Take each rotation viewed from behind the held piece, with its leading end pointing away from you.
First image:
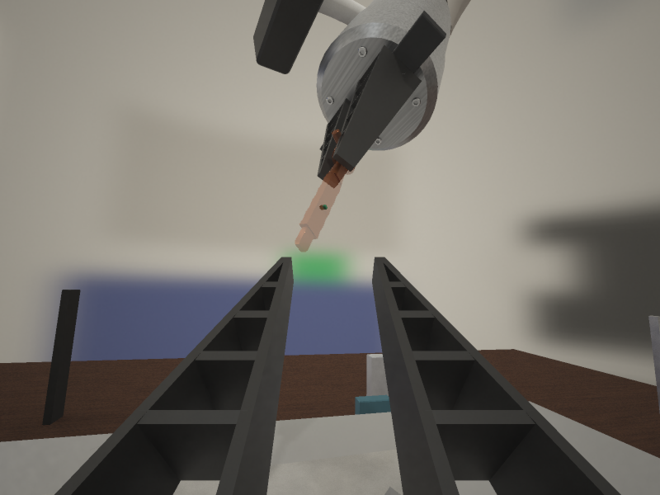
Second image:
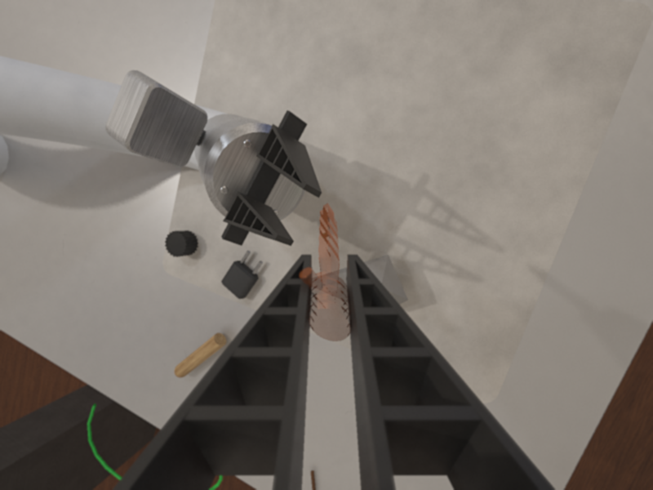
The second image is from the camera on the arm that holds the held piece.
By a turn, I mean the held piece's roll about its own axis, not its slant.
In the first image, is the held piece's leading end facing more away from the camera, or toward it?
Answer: toward

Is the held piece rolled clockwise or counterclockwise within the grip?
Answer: counterclockwise
